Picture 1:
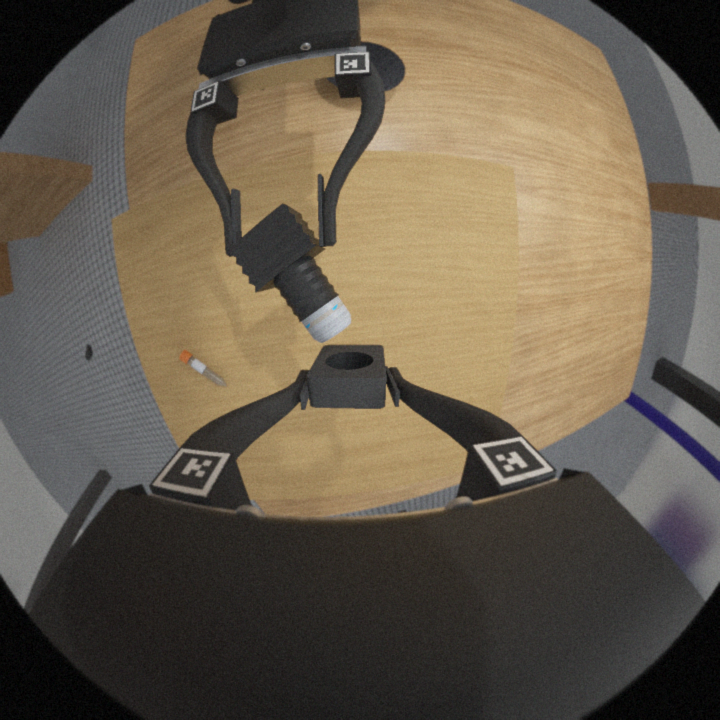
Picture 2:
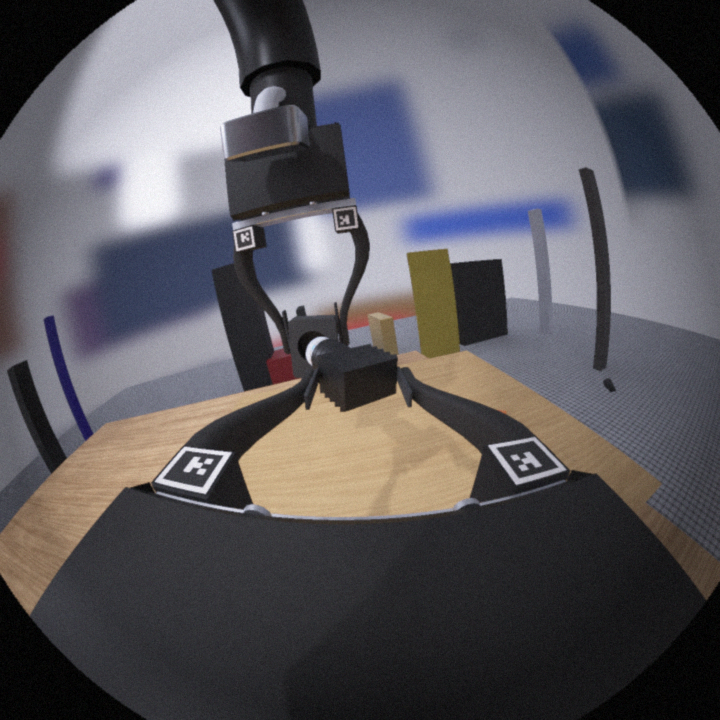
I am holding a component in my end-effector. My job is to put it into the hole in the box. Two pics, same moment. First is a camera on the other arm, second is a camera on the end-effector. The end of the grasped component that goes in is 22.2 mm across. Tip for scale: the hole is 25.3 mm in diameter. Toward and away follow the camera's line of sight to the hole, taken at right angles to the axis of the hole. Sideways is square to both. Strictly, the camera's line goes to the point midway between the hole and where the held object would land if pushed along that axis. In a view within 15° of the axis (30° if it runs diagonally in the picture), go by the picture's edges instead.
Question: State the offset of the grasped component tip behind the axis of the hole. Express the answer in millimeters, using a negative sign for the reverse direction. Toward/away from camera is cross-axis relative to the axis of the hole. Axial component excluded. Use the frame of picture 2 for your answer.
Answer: -4
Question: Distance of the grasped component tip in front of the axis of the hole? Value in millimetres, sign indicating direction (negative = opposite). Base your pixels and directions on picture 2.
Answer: +4
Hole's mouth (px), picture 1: (349, 360)
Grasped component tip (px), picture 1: (335, 332)
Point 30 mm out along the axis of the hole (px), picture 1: (347, 302)
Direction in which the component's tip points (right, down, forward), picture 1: [0.55, 0.80, 0.25]
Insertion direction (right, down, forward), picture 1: [0.02, 0.93, 0.36]
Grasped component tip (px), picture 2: (318, 350)
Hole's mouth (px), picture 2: (313, 346)
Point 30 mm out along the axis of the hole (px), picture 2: (306, 359)
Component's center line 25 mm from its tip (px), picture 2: (335, 361)
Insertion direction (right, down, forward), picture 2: [-0.03, -0.32, 0.95]
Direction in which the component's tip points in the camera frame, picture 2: [-0.56, -0.28, 0.78]
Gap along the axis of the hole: 16 mm
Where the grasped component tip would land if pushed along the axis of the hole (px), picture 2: (321, 344)
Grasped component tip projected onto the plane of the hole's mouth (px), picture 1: (337, 361)
